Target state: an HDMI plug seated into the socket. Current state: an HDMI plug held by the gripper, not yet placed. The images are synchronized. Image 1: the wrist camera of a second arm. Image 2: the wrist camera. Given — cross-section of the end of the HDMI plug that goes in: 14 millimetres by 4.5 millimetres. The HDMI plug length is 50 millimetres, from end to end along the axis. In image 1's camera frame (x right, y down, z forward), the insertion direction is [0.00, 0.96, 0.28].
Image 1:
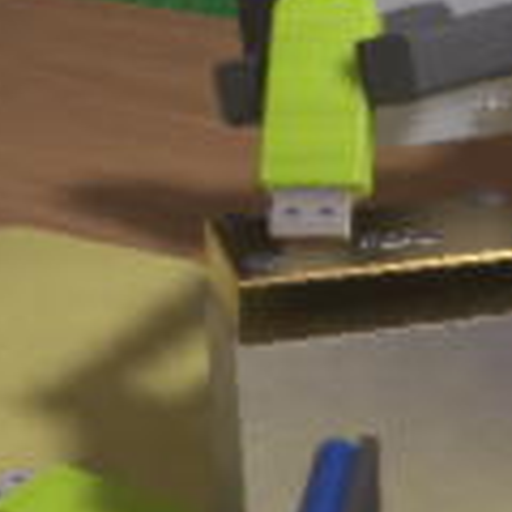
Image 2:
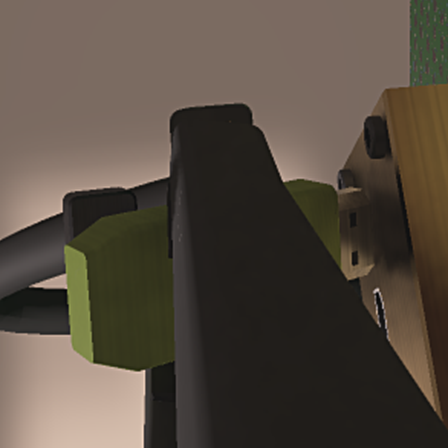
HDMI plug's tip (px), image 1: (310, 237)
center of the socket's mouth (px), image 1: (402, 239)
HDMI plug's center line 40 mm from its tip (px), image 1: (326, 35)
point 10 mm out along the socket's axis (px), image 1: (400, 186)
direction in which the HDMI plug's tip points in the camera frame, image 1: [-0.03, 0.96, -0.27]
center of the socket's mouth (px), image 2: (385, 338)
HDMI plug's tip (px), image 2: (364, 231)
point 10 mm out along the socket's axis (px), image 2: (321, 343)
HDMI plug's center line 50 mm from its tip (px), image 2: (81, 302)
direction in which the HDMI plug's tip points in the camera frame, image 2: [0.85, -0.09, 0.52]
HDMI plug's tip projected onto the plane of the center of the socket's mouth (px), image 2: (371, 230)
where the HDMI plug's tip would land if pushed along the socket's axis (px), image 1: (310, 244)
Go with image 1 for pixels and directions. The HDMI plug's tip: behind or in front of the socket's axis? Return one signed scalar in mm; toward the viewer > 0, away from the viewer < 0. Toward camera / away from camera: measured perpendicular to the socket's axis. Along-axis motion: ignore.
1.1
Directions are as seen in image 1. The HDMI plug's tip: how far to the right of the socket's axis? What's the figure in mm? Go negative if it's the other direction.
-16.7
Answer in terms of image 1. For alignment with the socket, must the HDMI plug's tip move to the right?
yes
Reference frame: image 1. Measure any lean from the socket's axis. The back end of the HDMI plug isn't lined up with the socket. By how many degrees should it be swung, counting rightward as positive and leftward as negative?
-6°
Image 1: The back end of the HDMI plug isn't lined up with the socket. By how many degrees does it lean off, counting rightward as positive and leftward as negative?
+6°
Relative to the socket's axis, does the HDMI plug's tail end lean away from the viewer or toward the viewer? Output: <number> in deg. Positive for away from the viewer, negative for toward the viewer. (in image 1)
31
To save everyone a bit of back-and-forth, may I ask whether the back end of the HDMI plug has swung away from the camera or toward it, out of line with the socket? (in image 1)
Away
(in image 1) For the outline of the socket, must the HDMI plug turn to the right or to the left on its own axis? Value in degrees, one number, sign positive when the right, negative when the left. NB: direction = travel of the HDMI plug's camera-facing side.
26
